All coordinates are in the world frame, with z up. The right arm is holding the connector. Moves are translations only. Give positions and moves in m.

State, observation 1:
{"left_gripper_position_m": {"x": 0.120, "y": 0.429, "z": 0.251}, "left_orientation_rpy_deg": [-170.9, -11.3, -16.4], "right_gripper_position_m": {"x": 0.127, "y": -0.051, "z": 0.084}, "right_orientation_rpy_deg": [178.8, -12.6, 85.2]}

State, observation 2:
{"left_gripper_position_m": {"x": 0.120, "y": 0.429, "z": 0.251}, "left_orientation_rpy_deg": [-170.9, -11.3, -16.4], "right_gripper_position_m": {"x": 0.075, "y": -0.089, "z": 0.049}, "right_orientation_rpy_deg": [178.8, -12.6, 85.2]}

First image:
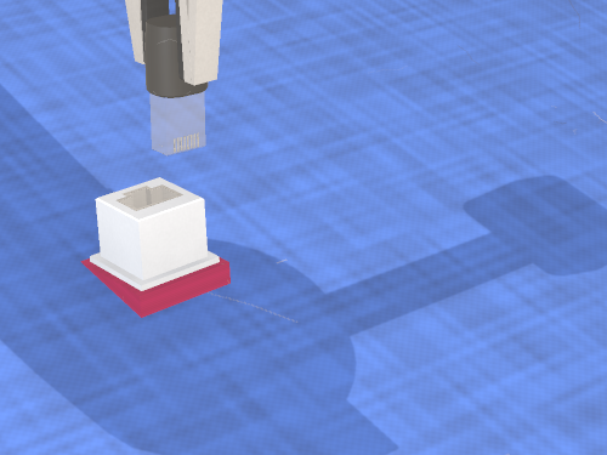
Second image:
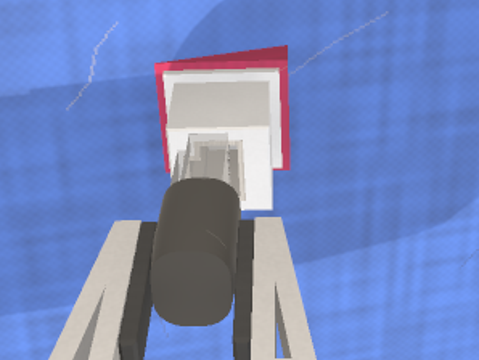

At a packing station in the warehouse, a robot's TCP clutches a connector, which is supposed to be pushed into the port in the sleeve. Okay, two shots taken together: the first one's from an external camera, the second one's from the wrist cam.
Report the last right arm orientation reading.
[178.8, -12.6, 85.2]

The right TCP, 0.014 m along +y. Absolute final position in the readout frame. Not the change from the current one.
{"x": 0.075, "y": -0.075, "z": 0.049}

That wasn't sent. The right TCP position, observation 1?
{"x": 0.127, "y": -0.051, "z": 0.084}
